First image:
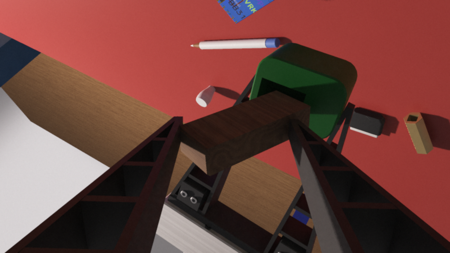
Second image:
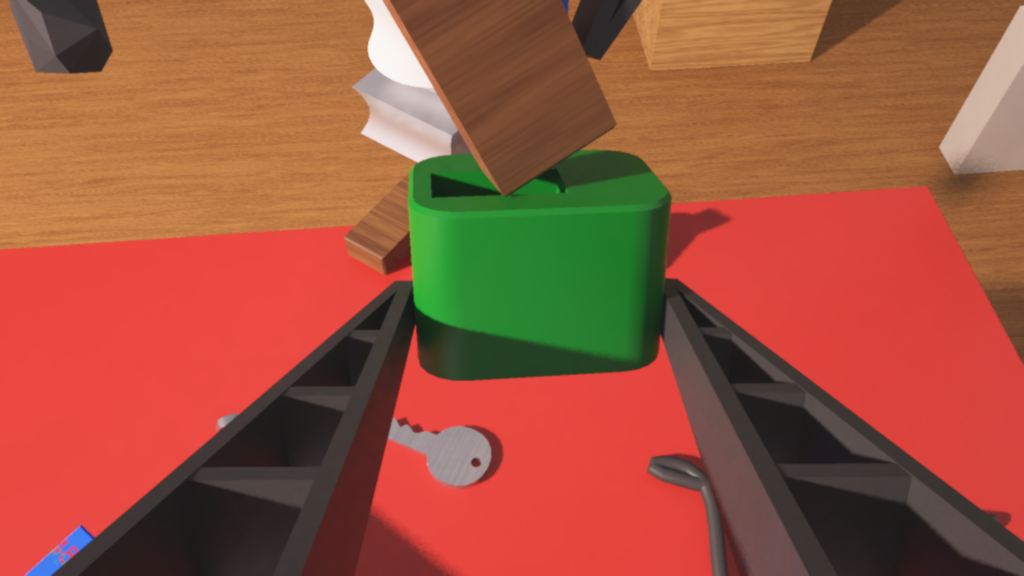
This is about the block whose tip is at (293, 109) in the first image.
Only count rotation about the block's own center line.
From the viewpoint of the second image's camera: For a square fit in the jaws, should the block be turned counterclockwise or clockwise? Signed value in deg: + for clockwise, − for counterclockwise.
6
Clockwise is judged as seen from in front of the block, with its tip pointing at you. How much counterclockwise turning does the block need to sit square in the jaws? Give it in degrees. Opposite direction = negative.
6
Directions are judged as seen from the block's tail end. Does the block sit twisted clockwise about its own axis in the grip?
No
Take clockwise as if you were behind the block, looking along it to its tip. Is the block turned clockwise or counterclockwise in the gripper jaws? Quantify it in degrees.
6° counterclockwise
